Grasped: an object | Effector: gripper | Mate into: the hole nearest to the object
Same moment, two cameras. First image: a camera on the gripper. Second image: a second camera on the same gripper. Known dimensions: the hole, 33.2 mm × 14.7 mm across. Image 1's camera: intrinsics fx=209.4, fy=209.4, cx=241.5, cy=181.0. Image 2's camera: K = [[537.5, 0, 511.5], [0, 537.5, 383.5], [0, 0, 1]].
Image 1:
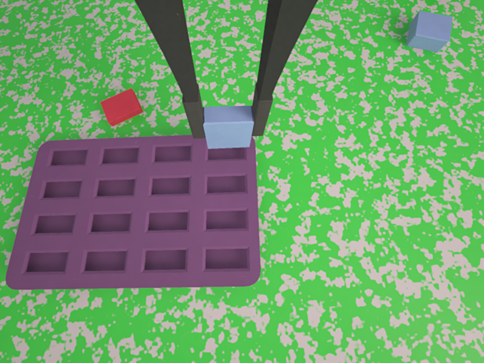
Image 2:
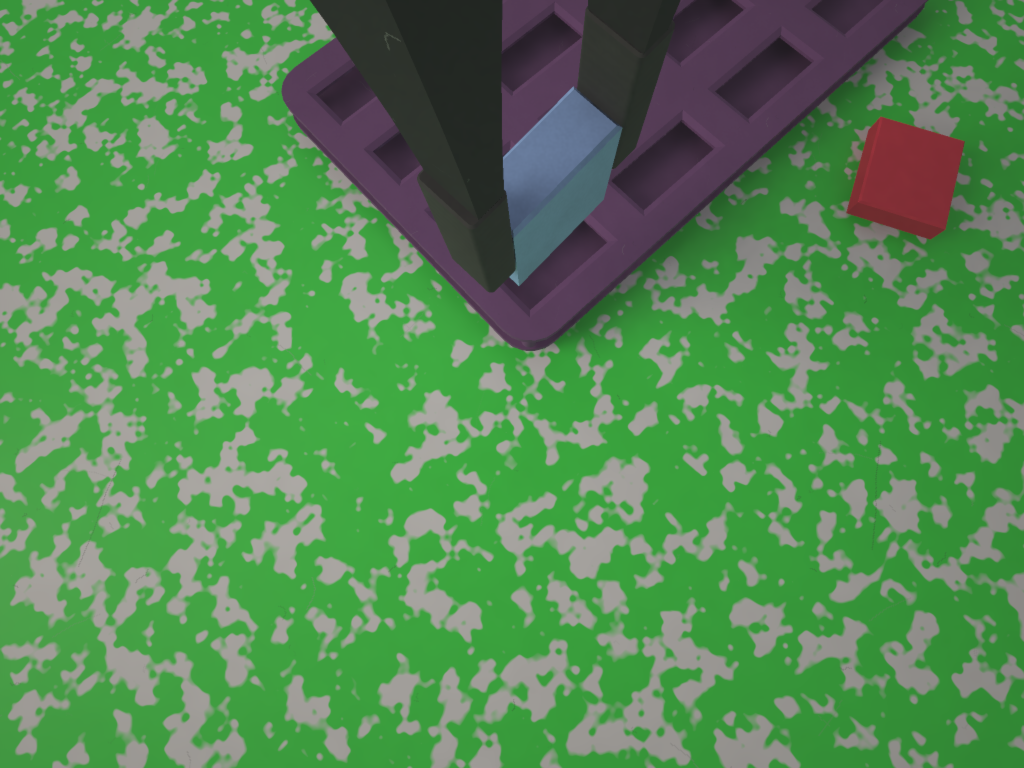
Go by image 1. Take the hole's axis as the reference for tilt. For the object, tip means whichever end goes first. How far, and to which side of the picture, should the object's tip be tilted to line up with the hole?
6.4° to the right
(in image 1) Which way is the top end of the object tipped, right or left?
It's tipped right.
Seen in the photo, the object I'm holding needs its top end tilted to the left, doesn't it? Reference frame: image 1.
Yes
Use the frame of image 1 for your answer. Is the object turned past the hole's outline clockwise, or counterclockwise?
counterclockwise
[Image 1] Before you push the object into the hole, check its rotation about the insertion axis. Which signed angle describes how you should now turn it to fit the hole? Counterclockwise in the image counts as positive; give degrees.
-3.2°
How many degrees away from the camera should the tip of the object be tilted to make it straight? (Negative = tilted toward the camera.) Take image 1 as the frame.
2.2°
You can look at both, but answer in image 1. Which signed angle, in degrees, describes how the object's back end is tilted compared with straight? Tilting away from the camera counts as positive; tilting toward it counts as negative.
+2.2°
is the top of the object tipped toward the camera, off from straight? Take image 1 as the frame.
no
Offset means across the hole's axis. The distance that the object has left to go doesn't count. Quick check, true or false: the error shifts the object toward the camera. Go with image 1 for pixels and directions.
True
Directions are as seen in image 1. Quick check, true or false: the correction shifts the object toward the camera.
False
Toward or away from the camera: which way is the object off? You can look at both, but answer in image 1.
Toward the camera
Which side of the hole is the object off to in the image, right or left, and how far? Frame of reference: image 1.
Right, 4.4 mm
